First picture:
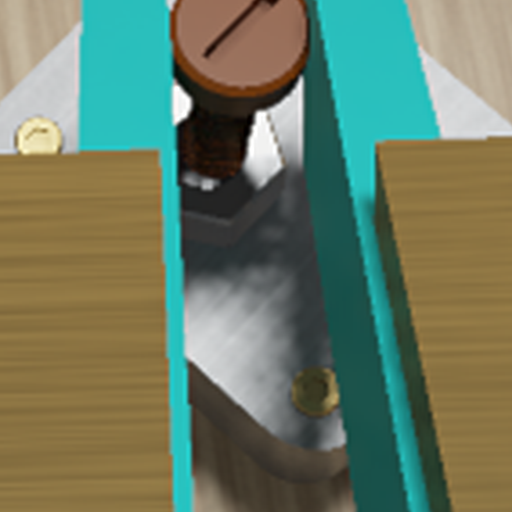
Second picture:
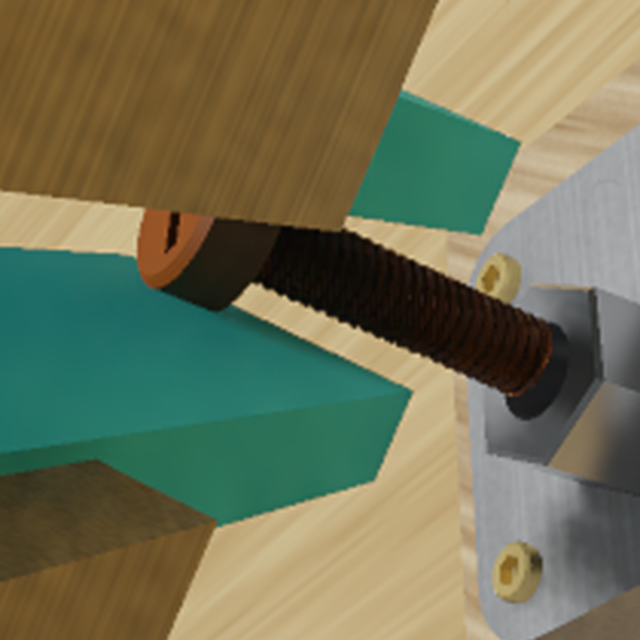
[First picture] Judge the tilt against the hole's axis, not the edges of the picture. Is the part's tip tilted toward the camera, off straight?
Yes.
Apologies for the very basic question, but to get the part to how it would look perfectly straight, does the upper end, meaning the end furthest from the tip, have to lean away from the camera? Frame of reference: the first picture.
No
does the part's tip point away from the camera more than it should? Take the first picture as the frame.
no
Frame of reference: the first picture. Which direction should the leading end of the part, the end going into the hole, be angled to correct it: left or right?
right
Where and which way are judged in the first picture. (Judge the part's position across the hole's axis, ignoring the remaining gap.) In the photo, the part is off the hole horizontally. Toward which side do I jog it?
The left side
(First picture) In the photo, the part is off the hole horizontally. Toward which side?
The right side
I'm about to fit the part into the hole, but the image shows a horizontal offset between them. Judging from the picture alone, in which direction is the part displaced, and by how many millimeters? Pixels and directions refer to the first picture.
Right, 0.7 mm.
